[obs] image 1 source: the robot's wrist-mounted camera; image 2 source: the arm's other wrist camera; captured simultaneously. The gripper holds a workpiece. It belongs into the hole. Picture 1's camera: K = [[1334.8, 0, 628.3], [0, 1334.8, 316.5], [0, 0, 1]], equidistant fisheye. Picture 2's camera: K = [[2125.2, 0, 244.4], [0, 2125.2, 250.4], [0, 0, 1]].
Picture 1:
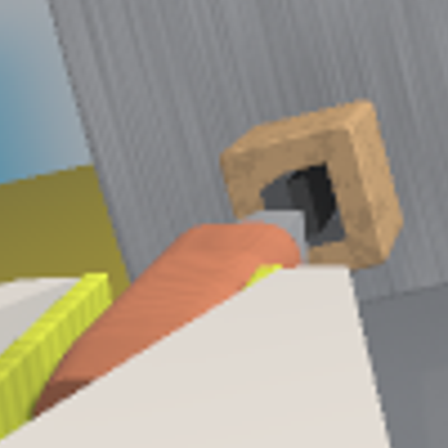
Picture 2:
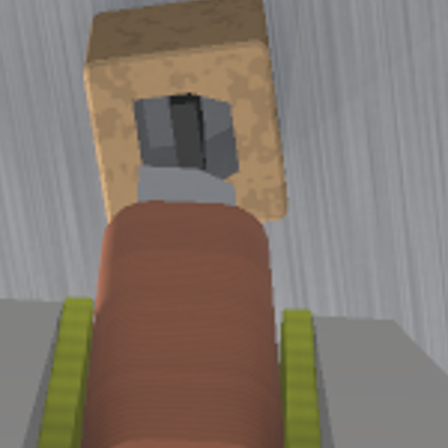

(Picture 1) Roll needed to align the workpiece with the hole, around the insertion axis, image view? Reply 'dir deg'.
ccw 11
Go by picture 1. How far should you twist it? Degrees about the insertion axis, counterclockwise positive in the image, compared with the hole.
+11
